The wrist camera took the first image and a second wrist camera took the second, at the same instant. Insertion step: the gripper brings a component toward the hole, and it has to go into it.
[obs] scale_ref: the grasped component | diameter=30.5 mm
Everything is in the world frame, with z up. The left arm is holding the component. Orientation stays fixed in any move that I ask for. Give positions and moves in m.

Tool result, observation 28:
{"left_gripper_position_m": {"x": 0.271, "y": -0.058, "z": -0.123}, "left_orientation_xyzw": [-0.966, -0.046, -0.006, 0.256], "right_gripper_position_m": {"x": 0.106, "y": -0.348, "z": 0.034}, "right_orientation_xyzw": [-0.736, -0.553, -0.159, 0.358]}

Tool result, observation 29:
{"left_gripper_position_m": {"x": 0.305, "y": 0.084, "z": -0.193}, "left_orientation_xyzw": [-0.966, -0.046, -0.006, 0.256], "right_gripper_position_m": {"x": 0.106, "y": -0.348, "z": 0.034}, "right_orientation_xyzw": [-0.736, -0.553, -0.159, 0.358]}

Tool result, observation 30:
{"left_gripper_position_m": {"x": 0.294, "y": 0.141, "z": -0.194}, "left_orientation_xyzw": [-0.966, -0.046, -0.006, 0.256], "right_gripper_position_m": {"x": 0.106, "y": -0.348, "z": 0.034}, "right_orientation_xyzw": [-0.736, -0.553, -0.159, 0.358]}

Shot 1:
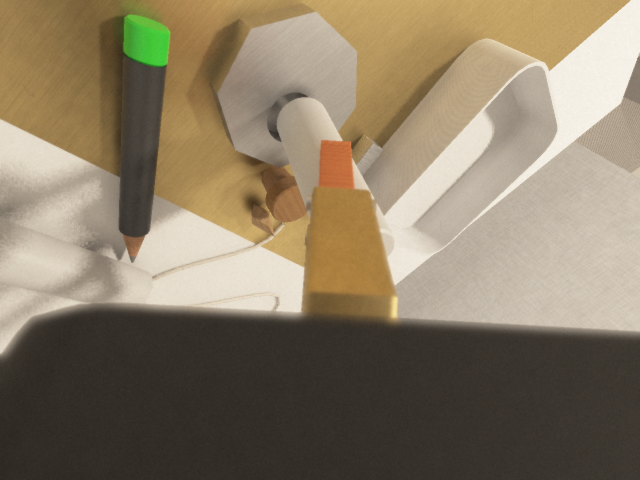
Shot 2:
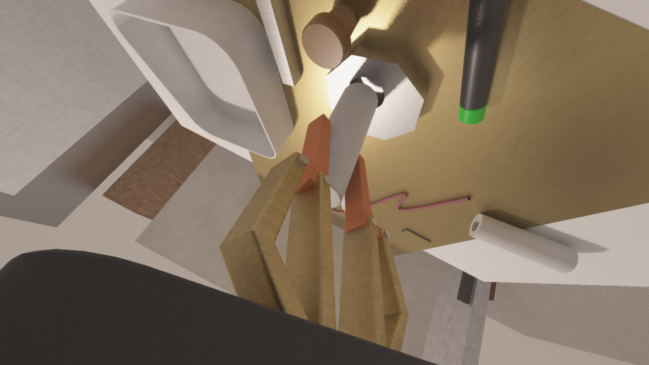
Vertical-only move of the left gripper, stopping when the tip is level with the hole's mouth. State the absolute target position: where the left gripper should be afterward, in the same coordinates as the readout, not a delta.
{"x": 0.294, "y": 0.141, "z": -0.200}
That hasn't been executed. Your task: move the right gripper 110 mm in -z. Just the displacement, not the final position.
{"x": 0.000, "y": 0.000, "z": -0.110}
